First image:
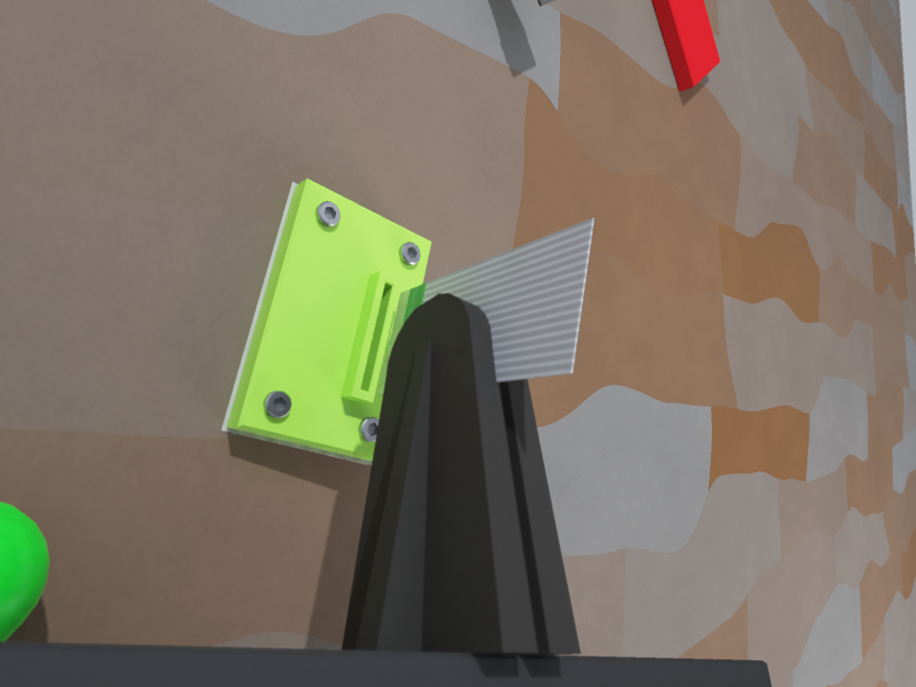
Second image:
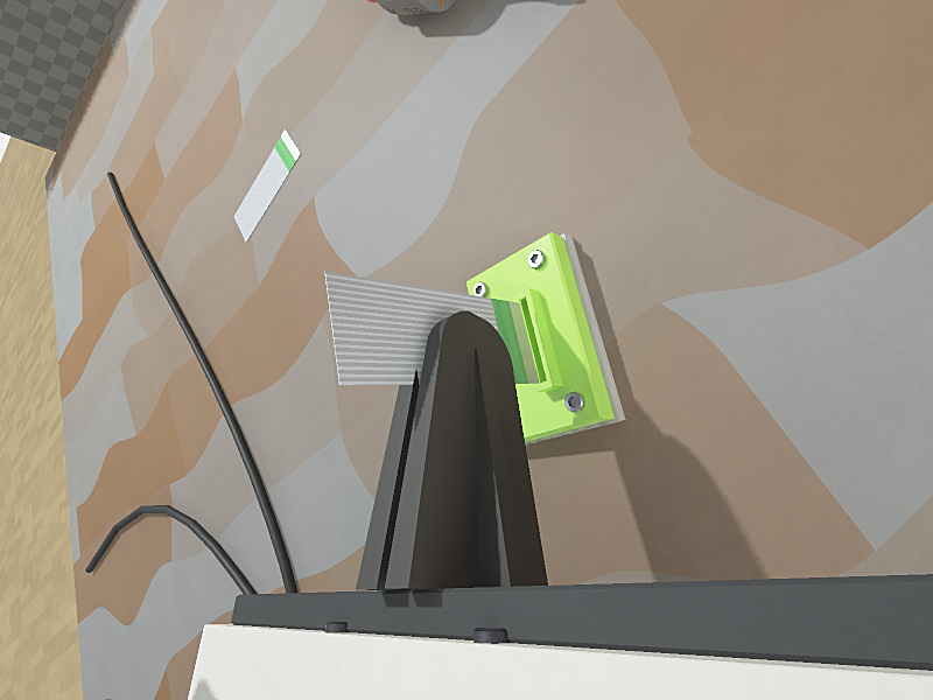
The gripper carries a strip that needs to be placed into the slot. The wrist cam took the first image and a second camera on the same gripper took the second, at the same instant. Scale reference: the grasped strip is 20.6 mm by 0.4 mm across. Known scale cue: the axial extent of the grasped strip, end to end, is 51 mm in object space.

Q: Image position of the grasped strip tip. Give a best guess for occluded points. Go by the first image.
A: x=390, y=343
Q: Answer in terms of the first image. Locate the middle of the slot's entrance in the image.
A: x=377, y=336
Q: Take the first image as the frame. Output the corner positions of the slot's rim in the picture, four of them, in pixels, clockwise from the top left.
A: x=385, y=282, x=393, y=285, x=369, y=391, x=361, y=389
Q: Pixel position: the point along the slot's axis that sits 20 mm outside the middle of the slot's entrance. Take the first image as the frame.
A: x=439, y=324
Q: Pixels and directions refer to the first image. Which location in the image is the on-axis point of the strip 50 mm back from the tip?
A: x=576, y=294
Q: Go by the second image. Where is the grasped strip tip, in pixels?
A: x=528, y=342
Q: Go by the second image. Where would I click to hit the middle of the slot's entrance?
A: x=532, y=339
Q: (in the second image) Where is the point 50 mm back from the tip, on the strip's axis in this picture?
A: x=338, y=326
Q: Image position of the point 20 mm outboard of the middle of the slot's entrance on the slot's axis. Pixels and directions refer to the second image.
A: x=479, y=331
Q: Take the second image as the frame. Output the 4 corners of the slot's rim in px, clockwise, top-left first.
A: x=519, y=300, x=525, y=297, x=546, y=380, x=540, y=382
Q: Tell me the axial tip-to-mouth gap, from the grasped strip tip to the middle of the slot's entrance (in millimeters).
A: 3.5 mm
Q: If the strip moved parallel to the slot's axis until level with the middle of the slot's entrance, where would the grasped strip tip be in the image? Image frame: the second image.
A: x=537, y=343
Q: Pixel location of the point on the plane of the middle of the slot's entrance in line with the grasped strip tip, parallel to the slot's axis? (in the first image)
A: x=380, y=344
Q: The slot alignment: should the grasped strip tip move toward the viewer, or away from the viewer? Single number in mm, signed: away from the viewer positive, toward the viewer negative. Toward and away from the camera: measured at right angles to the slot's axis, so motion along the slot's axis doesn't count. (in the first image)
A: -0.2
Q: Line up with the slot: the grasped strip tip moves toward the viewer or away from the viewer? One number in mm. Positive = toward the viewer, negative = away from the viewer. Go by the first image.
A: 0.2
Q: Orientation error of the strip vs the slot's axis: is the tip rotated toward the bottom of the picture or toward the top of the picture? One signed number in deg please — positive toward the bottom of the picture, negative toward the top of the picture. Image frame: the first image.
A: 2
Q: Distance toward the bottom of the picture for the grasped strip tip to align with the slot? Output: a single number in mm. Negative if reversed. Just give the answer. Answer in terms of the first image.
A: -1.8
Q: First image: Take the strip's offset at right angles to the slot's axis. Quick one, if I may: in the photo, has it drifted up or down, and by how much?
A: Down, 1.8 mm
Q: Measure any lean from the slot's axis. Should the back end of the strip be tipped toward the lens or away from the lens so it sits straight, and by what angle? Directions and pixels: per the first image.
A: Away from the lens, 5°
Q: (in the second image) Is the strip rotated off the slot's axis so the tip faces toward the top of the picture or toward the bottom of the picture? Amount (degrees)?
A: Up, 2°
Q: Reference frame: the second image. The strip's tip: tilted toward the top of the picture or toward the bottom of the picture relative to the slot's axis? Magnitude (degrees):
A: Up, 2°
